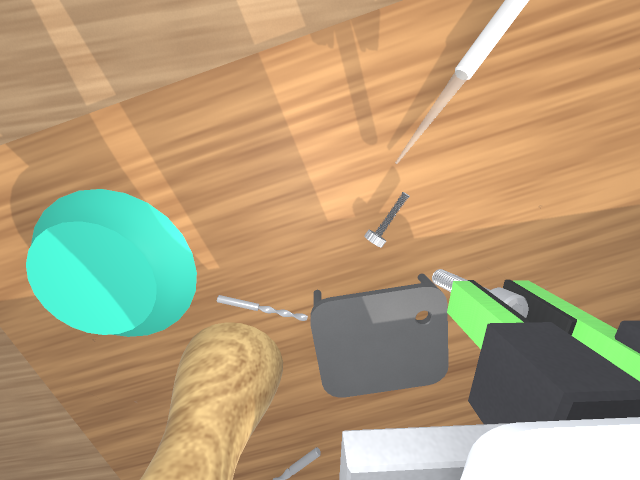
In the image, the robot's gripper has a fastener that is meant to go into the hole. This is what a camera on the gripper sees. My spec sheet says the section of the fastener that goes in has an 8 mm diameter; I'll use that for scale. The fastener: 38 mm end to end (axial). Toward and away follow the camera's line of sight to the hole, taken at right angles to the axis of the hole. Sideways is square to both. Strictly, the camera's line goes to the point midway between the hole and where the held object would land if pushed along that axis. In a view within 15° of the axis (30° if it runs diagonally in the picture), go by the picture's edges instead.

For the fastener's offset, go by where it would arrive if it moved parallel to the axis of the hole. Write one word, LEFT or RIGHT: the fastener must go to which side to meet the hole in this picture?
LEFT

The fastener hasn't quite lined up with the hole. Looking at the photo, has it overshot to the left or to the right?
It has overshot to the right.

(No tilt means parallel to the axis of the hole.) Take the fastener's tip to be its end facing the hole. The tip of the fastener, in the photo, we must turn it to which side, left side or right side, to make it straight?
right

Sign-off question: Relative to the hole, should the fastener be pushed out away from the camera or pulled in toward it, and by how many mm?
Out away from the camera, 25.9 mm

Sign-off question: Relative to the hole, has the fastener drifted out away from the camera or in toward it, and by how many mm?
In toward the camera, 25.9 mm
